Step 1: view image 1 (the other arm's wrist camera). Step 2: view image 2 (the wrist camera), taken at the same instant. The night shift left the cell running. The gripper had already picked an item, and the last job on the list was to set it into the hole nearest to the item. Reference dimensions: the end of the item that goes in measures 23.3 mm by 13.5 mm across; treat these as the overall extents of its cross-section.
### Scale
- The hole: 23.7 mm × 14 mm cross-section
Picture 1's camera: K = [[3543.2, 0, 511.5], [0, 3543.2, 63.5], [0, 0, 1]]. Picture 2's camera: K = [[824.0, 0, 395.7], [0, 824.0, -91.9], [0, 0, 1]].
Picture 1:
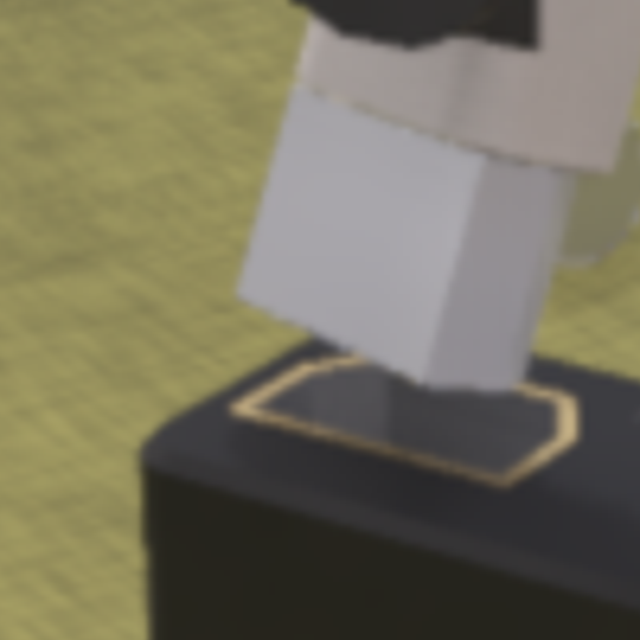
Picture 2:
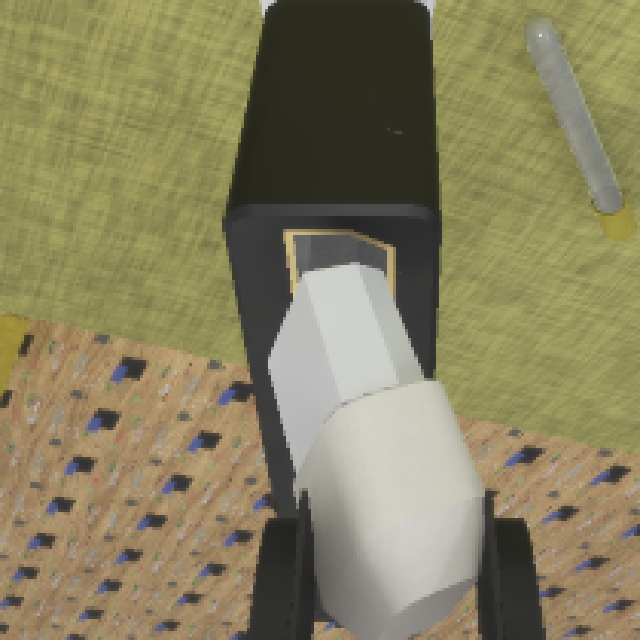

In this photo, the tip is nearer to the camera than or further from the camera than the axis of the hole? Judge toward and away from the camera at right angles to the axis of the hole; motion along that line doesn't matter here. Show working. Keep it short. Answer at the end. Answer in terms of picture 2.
Picture 2: tip at [326, 309], hole at [342, 281]
Picture 1: tip at [390, 349], hole at [423, 410]
Let g be the gap along the axis, d the offset away from picture 2's camera, and s the offset to the right in picture 2
s ≈ -2.1 mm
In picture 2 it looks 3.9 mm out along the axis: 0.84 g + 0.54 d = 3.9
In picture 1 it looks 4.7 mm out along the axis: 0.91 g - 0.26 d + 0.32 s = 4.7
Solving: g = 5.5 mm, d = -1.4 mm
Answer: Nearer
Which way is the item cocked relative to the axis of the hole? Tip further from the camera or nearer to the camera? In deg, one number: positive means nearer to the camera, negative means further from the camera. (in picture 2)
4
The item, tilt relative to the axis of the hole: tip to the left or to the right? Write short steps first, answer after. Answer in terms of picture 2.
Tip at [326, 309]
30 mm back along its center line: [399, 537]
If it were straight, that would be at [308, 549]
The difference has a component of 90.6 px to the right
At about 8.24 px/mm, that's 90.6 / 8.24 = 11.0 mm
Its rear end leans asin(11.0 / 30) = 22° that way, so its tip points to the left
Answer: Left
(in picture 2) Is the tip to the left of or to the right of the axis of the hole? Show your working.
Tip at [326, 309], hole at [342, 281]
Gap along the axis ≈ 5.5 mm
Pushed straight in, it lands at [329, 275]
Its miss has a component of 13.5 px to the left
Scale that way ≈ 6.42 px/mm
Offset = 13.5 / 6.42 = 2.1 mm
Answer: Left
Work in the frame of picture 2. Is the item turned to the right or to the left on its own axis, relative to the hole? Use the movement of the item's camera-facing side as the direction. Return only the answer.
Right
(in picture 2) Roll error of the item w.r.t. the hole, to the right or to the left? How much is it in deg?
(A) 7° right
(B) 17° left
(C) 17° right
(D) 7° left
C
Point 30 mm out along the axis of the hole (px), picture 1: [417, 47]
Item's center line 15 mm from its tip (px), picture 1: [441, 164]
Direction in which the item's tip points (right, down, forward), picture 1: [-0.27, 0.96, 0.06]
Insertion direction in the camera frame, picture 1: [0.01, 0.95, 0.33]
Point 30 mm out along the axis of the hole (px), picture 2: [329, 501]
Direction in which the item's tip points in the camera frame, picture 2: [-0.36, -0.58, 0.73]
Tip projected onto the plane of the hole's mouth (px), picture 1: [391, 414]
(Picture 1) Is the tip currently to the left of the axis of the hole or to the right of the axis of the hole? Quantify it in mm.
2.5 mm left
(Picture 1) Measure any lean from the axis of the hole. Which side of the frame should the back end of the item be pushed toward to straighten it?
Left
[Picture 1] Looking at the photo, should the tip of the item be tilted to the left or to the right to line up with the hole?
To the right.
